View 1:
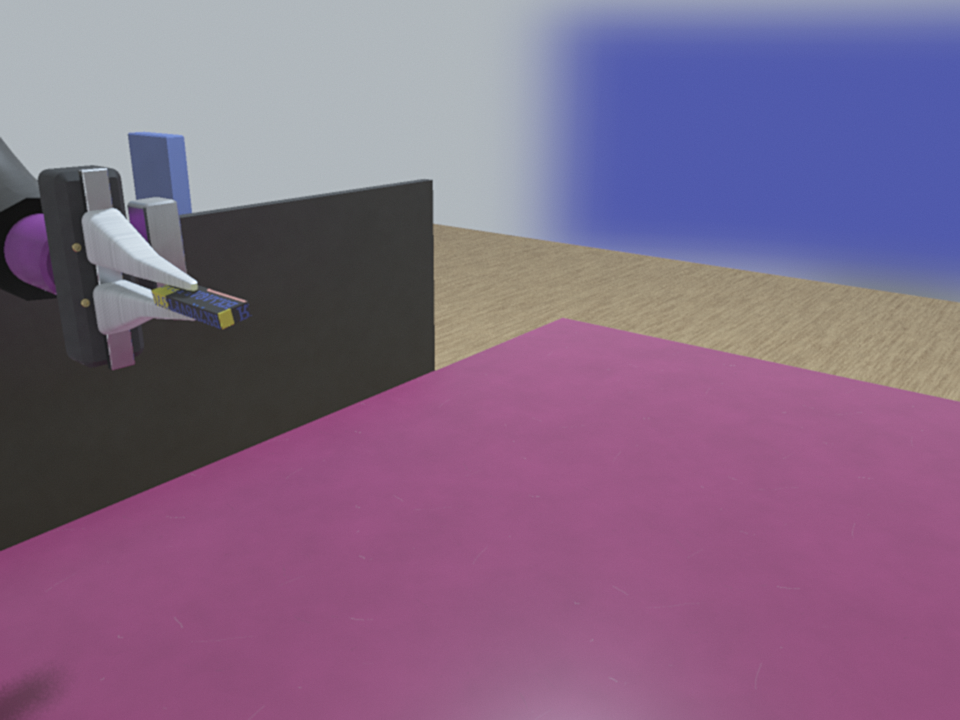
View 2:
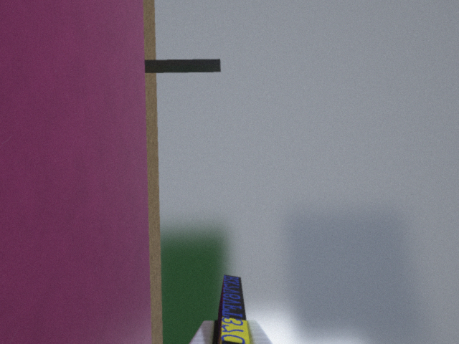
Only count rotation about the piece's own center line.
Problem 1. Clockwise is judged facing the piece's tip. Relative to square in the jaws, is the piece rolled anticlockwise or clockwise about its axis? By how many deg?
Anticlockwise, 10.1 deg
